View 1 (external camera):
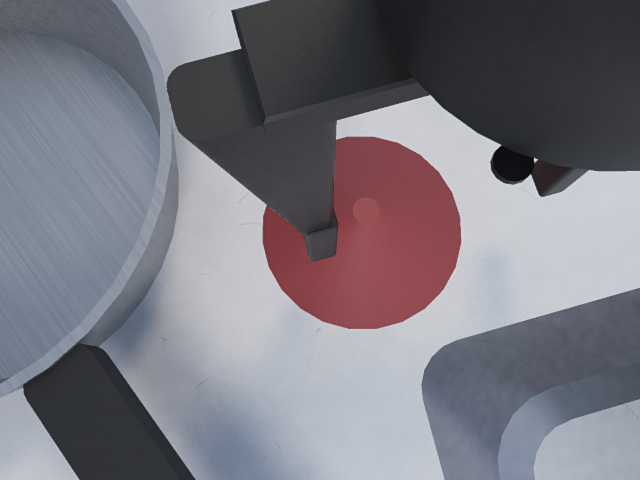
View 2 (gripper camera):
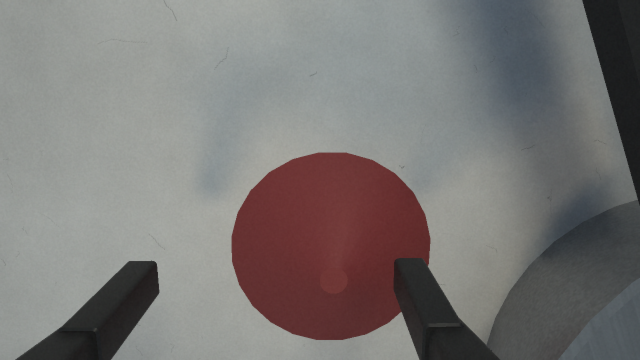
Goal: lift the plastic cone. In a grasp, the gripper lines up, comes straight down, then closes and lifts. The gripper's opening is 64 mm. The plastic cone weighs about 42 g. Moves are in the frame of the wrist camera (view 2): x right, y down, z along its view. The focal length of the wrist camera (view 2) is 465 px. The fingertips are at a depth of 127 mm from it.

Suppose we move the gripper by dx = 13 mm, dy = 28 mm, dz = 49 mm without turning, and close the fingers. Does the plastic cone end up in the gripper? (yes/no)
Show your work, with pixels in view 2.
Open fingertips: [238, 325] and [407, 323]
Their height above the table: 8 mm
Way in: clear.
The fingers overlap it by 4 mm from their tips.
They meet a corner or a slope.
That's too steep for friction to hold.
Answer: no
